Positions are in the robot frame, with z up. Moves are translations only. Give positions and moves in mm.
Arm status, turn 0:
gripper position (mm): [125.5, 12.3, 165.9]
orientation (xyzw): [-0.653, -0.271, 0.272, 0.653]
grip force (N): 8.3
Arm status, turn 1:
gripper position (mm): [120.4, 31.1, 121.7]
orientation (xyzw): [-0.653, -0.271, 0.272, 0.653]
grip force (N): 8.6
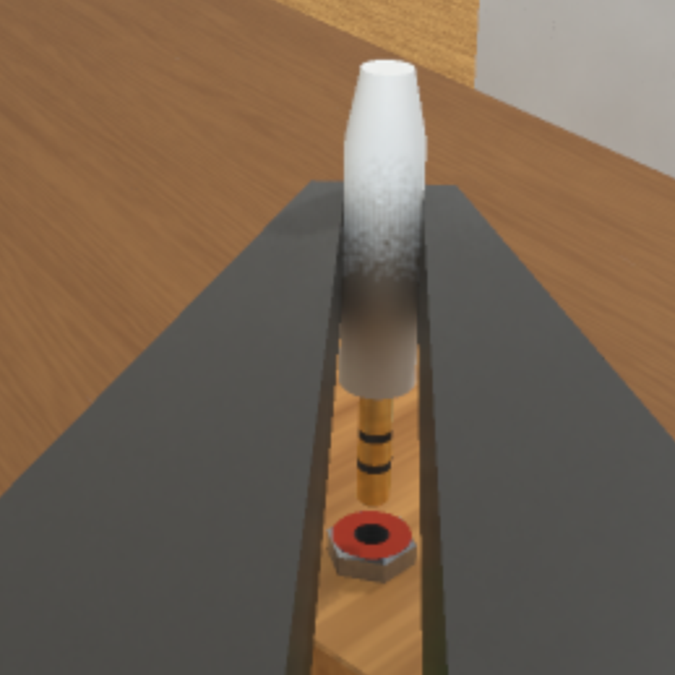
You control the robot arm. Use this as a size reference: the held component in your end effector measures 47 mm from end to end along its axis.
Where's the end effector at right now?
[120.4, 31.1, 121.7]
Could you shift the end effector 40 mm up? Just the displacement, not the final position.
[0.0, 0.0, 40.0]
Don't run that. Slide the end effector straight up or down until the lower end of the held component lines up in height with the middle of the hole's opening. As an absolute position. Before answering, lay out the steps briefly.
Now at [120.4, 31.1, 121.7]
Move by [0.0, 0.0, -4.1]
x: 120.4 + 0.0 = 120.4
y: 31.1 + 0.0 = 31.1
z: 121.7 - 4.1 = 117.6
Final answer: [120.4, 31.1, 117.6]
